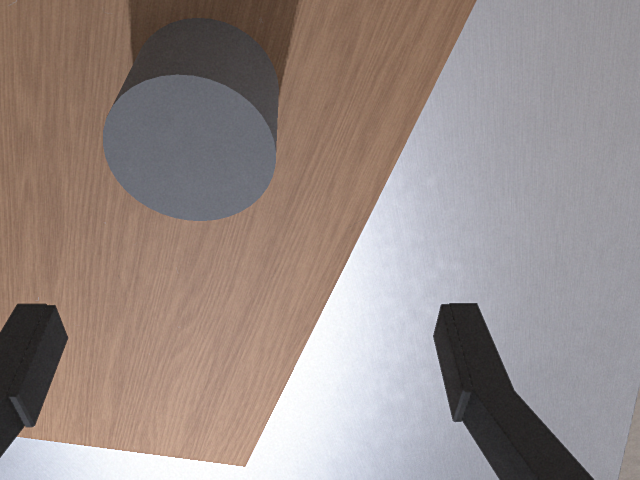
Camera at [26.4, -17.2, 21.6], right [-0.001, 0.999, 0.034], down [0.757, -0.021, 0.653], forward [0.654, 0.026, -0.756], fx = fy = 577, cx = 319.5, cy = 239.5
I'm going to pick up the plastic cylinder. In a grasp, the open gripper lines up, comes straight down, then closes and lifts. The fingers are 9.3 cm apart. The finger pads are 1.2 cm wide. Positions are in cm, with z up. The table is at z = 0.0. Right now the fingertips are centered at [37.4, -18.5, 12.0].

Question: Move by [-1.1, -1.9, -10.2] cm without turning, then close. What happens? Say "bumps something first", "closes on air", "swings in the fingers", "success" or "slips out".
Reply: success

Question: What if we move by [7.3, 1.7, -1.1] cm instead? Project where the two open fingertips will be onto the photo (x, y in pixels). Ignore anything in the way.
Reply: [184, 437] and [451, 433]

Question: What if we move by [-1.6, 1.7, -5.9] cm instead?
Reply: [161, 139] and [461, 142]
